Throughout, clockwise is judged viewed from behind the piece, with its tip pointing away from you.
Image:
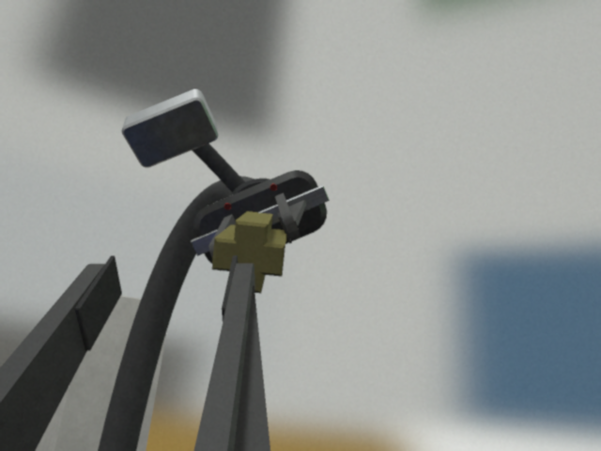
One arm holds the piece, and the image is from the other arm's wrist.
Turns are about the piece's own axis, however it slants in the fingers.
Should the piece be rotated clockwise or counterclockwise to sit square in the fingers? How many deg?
clockwise, 28.7 degrees

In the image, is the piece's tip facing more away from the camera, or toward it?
toward
